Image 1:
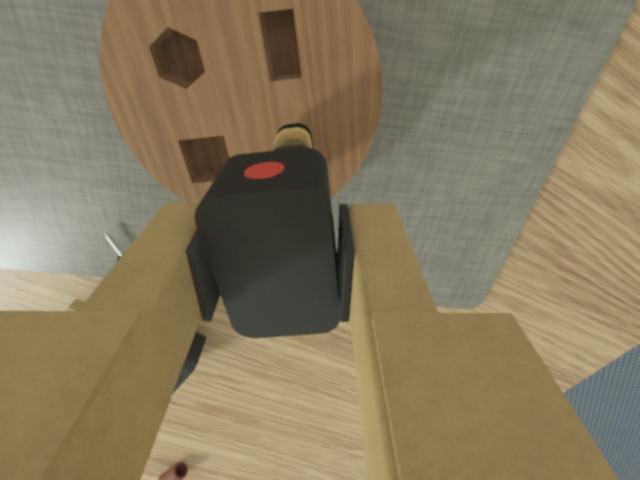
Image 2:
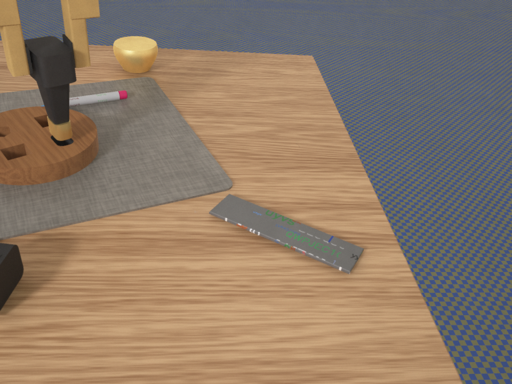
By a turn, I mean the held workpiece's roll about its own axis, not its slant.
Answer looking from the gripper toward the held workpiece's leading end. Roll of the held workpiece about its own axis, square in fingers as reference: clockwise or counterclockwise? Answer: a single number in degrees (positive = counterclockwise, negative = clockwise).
+7
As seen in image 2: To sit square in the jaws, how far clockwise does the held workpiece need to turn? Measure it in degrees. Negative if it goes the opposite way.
+7
